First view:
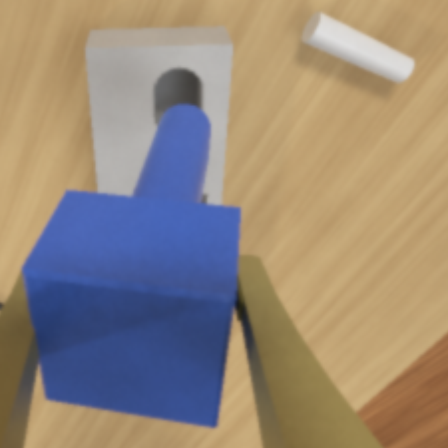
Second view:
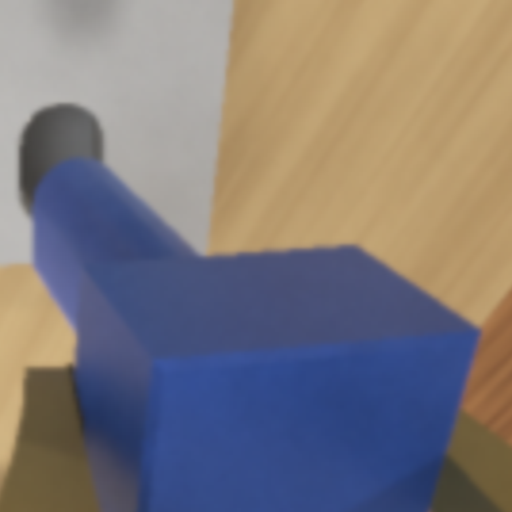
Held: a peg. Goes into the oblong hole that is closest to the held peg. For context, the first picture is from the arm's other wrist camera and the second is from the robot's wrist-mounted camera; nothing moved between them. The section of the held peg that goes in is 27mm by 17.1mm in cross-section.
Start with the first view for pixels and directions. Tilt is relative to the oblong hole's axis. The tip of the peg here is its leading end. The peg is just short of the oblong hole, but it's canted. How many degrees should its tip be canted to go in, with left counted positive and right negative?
+11°

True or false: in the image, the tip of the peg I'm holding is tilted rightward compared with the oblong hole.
True
